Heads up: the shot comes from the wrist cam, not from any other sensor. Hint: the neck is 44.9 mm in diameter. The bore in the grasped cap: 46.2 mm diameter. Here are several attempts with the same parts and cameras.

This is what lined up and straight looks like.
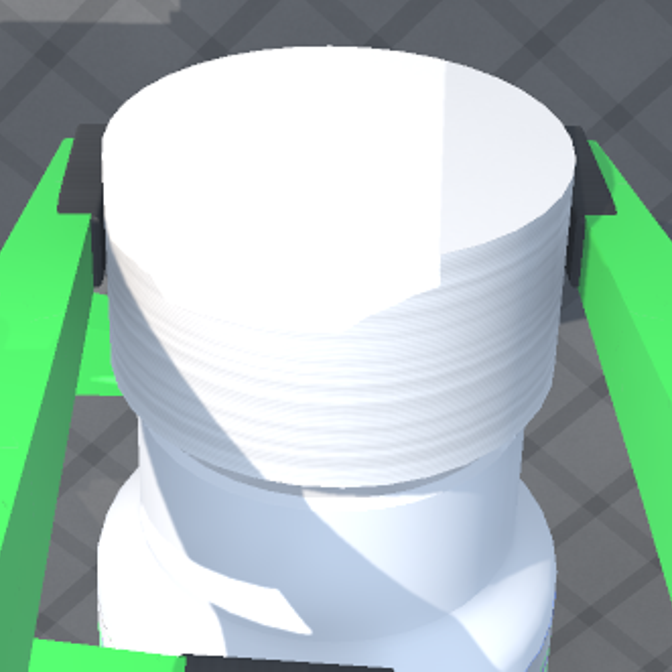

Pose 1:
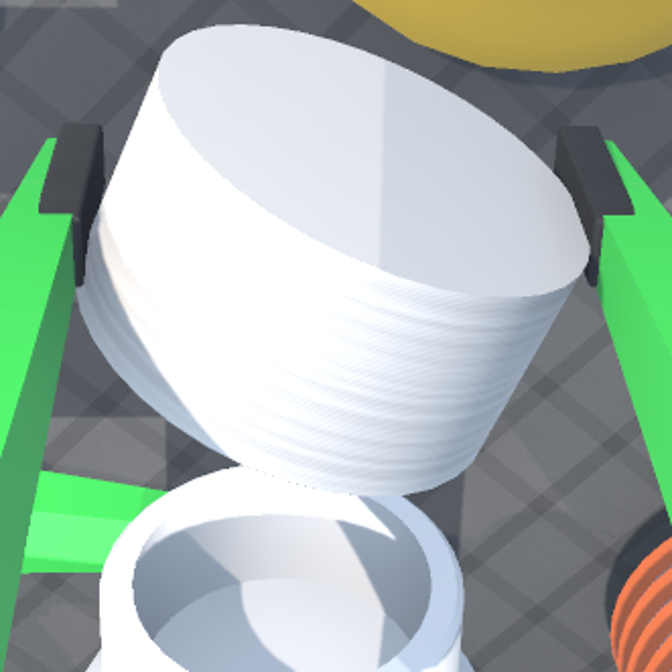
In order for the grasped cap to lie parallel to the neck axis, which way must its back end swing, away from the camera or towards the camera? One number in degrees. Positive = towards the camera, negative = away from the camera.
0
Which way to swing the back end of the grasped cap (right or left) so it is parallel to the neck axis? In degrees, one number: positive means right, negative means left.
-22
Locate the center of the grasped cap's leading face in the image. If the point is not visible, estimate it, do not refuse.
(286,335)
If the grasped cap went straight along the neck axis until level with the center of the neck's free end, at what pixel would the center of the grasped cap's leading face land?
(282,573)
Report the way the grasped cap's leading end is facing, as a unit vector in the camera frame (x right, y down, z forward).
[-0.39, 0.84, 0.37]

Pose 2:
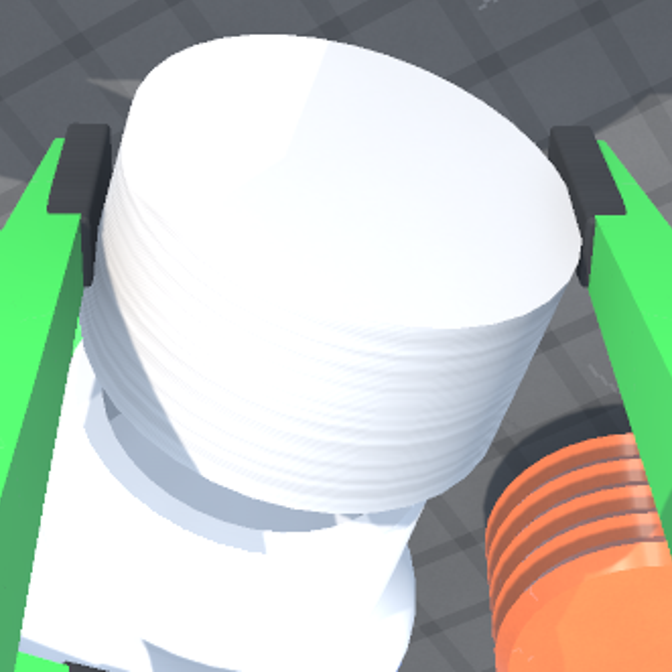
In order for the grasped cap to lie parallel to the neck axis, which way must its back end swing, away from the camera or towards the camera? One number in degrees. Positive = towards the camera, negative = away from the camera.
0
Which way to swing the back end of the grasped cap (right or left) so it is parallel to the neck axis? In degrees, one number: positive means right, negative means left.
0
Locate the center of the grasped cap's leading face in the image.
(294,342)
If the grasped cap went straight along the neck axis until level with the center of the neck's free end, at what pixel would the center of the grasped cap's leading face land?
(273,398)
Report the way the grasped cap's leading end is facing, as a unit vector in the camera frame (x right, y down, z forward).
[-0.28, 0.82, 0.49]

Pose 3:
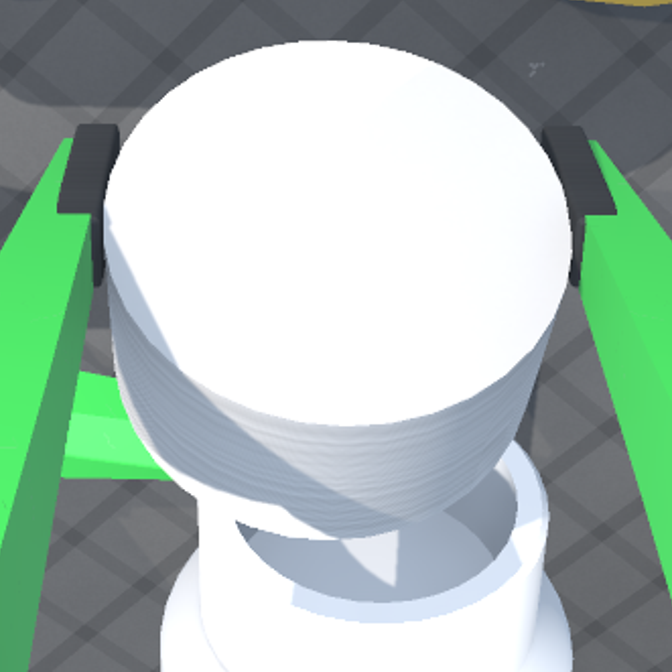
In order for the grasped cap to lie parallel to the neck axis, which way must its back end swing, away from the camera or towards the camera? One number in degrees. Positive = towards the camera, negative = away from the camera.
-21
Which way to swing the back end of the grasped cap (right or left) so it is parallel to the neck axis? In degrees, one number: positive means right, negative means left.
-3
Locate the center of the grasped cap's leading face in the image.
(324,340)
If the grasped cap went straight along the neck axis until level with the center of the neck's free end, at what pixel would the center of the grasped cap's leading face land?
(319,490)
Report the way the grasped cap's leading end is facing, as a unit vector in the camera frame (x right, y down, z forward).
[-0.06, 0.67, 0.74]

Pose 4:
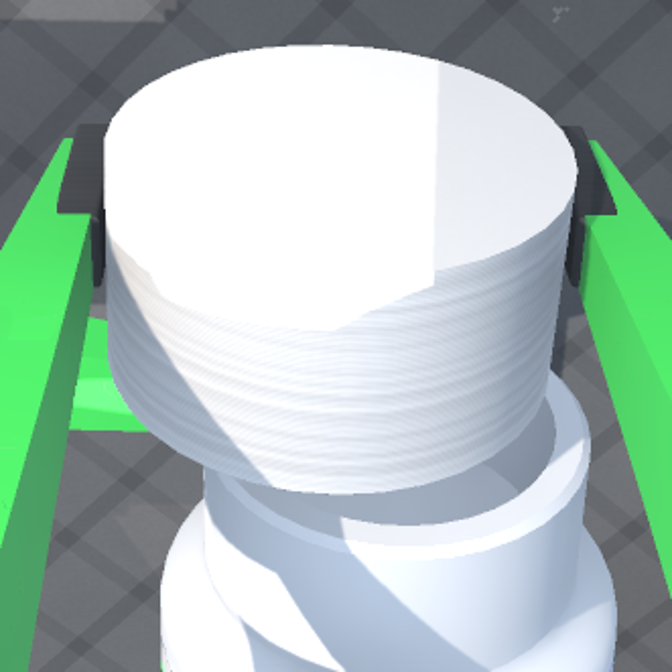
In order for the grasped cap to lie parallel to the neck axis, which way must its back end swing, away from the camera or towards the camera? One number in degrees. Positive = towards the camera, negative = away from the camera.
-2
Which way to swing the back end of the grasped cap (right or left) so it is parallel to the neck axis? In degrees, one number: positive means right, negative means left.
-2
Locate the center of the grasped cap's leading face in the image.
(329,343)
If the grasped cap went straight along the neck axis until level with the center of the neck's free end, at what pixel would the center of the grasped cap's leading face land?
(327,406)
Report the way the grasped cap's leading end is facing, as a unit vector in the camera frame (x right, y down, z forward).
[-0.05, 0.90, 0.43]

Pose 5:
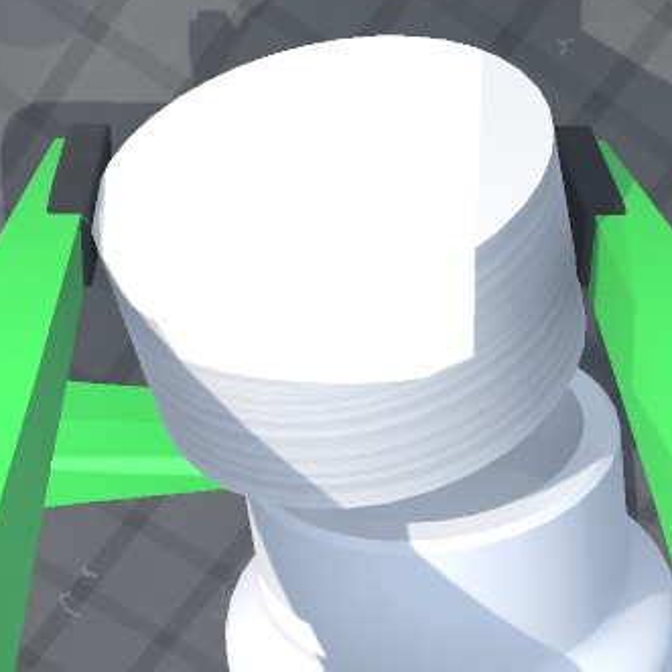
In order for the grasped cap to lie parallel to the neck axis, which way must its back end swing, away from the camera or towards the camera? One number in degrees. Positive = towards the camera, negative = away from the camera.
-11
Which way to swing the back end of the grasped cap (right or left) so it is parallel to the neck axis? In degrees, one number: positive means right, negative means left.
6
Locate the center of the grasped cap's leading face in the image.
(367,341)
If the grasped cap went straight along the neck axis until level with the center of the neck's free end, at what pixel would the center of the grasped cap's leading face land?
(379,433)
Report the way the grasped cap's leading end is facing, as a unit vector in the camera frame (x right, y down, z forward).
[0.21, 0.84, 0.49]

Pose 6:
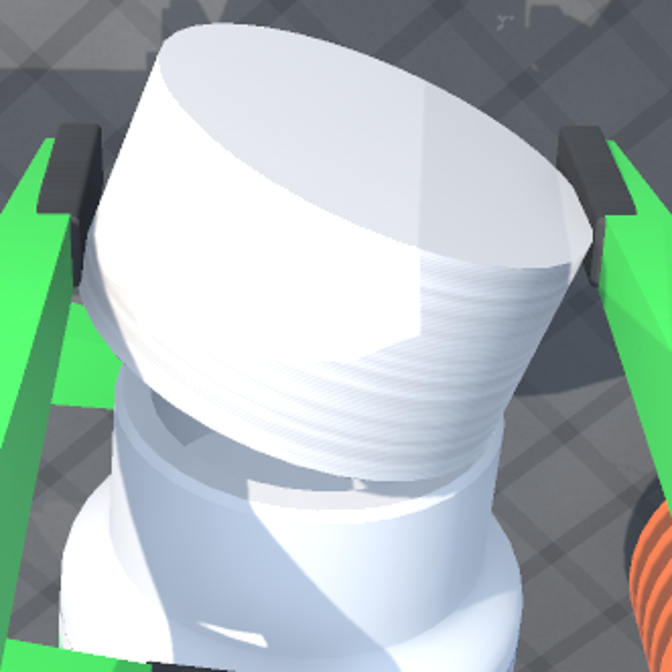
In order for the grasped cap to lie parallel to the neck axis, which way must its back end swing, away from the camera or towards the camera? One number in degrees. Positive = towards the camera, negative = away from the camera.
3
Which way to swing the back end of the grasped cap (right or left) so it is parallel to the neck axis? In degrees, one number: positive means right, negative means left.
-17
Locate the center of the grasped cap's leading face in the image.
(288,332)
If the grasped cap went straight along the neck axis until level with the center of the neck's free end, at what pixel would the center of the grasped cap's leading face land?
(283,388)
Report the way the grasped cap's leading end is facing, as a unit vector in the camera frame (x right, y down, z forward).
[-0.38, 0.87, 0.31]

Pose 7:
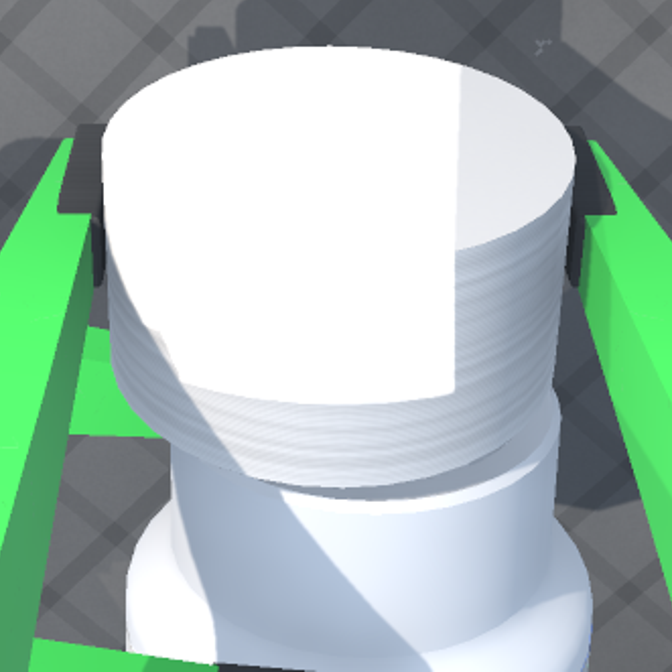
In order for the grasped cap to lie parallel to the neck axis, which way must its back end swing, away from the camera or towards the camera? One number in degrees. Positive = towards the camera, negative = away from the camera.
-6
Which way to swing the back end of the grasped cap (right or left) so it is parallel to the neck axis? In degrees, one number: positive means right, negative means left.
0
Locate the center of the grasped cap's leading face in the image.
(332,342)
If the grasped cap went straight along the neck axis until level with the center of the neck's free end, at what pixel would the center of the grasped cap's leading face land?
(331,389)
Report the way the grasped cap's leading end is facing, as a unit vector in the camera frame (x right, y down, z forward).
[-0.02, 0.91, 0.40]
